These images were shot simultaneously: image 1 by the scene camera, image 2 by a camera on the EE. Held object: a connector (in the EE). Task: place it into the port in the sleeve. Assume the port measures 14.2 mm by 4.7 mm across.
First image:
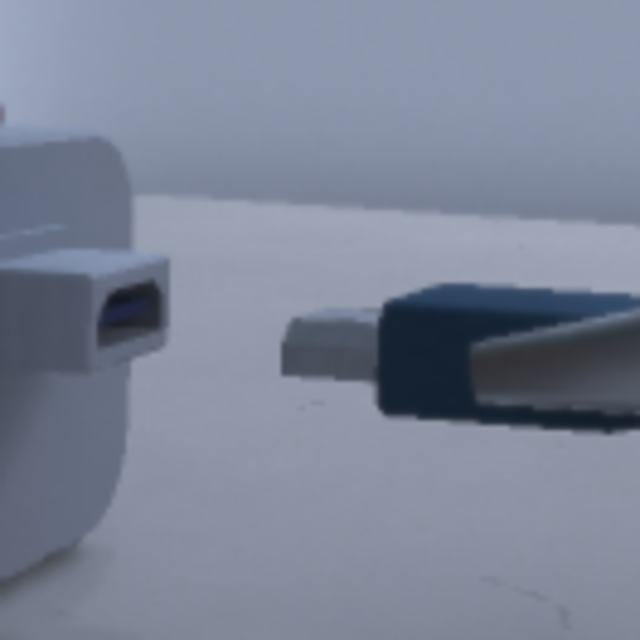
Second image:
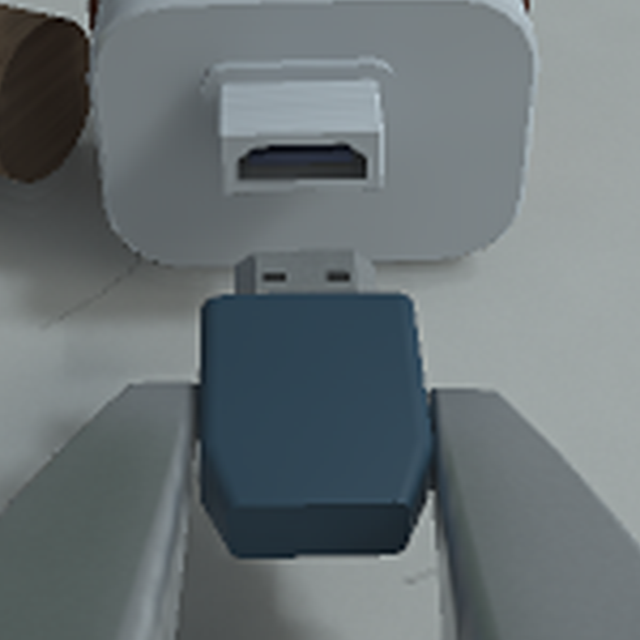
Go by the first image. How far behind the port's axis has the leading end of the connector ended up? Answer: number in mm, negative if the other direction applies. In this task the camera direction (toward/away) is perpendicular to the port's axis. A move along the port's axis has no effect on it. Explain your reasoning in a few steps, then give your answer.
The first image: tip at [307, 339], port at [131, 312]
The second image: tip at [304, 266], port at [301, 162]
Let g be the gap along the axis, d the offset away from the first image's camera, and s the offset downward in the first image
s ≈ 1.3 mm
In the first image it looks 14.9 mm out along the axis: 0.92 g + 0.38 d = 14.9
In the second image it looks -0.3 mm across the axis (right is positive): 0.98 d - 0.17 s = -0.3
Solving: g = 16.2 mm, d = -0.1 mm
=> -0.1
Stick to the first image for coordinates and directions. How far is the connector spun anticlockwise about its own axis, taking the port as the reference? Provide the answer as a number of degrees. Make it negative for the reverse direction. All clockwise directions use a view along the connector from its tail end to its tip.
-1
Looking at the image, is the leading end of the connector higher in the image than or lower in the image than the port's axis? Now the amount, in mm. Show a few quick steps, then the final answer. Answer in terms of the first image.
Tip at [307, 339], port at [131, 312]
Gap along the axis ≈ 16.2 mm
Pushed straight in, it lands at [129, 327]
Its miss has a component of 14.8 px toward the bottom of the picture
Scale that way ≈ 11.74 px/mm
Offset = 14.8 / 11.74 = 1.3 mm
=> lower, 1.3 mm
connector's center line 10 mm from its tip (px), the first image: [421, 347]
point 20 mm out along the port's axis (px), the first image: [352, 326]
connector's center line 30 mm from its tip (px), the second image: [316, 495]
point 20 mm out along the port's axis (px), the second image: [308, 281]
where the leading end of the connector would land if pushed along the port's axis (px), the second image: [298, 171]
